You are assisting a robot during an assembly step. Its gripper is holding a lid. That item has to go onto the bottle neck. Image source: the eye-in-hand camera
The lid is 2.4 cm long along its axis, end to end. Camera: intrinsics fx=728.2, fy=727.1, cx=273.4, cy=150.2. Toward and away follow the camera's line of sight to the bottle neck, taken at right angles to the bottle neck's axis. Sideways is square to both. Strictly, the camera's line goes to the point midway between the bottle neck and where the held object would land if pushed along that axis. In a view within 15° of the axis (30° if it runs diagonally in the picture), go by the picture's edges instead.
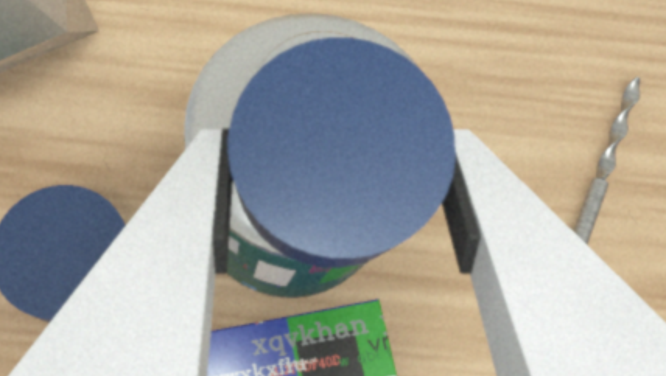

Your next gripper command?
Tilt the lid's back end 7 degrees to the far side, pivoting on its bottom. Shift the lid 6.7 mm left and 16.1 mm to the far side. Then guide it straight on.
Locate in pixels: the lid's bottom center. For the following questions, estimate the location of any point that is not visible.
(331, 171)
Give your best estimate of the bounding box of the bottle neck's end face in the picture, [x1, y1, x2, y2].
[253, 32, 400, 169]
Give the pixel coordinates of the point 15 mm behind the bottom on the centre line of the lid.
(337, 154)
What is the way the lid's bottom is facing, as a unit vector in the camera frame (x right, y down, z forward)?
[0.00, 0.23, 0.97]
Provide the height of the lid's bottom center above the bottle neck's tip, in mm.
3.5
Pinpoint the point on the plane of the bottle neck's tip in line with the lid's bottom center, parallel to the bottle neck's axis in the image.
(328, 175)
